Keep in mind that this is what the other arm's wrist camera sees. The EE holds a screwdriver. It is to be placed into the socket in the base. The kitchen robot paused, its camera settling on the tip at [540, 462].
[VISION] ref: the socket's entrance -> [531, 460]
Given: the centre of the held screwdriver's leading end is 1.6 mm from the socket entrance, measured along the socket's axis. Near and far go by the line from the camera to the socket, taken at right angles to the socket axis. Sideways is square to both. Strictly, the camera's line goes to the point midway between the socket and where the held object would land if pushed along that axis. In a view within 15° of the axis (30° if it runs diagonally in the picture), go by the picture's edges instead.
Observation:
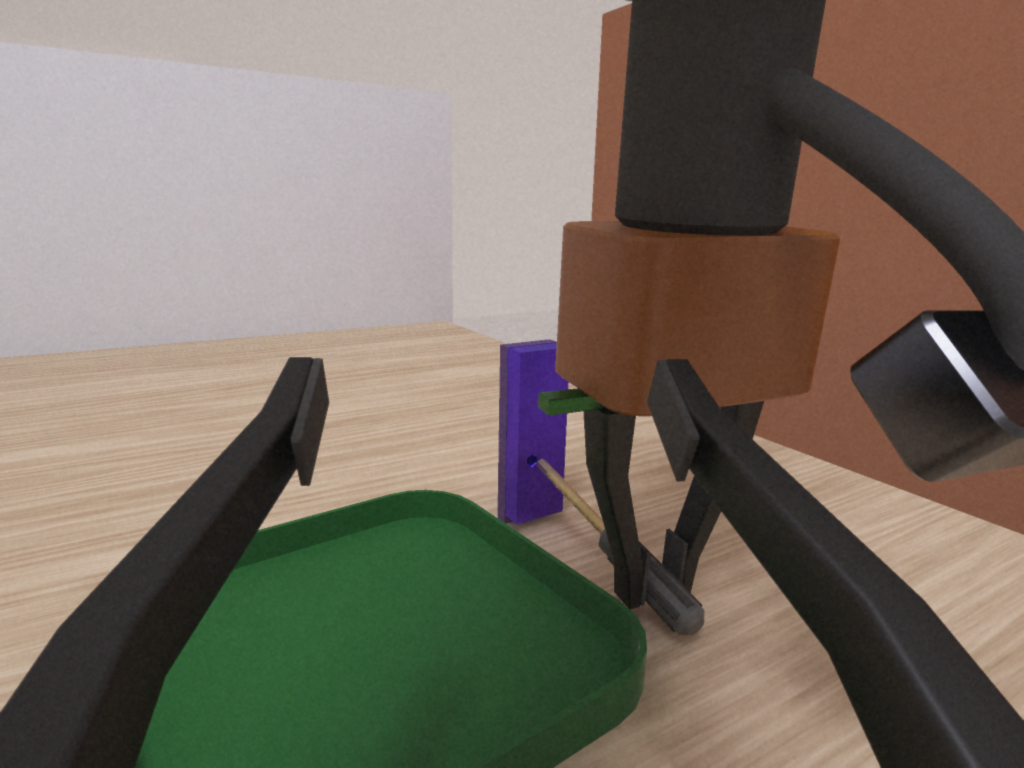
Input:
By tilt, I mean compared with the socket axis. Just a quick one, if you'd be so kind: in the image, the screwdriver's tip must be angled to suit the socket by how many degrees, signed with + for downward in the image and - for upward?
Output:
+11°
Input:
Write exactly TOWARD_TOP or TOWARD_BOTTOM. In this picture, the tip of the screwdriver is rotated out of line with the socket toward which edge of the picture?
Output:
TOWARD_TOP
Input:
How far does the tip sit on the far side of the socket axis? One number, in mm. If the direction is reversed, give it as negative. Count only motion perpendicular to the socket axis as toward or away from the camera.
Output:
4.1
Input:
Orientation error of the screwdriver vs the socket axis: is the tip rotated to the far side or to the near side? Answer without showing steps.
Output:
near side
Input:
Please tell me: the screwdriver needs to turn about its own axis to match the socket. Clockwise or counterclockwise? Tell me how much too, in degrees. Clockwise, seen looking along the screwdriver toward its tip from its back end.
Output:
Hard to tell from this view: probably between 7° clockwise and 23° counterclockwise. A closer look or another angle would help.
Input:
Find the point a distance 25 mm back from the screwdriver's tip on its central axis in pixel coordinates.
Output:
[567, 491]
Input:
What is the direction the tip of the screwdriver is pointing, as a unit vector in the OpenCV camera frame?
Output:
[-0.50, -0.48, 0.72]
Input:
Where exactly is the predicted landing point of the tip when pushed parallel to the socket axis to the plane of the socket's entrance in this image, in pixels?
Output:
[538, 461]
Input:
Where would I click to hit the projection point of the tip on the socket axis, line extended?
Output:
[533, 461]
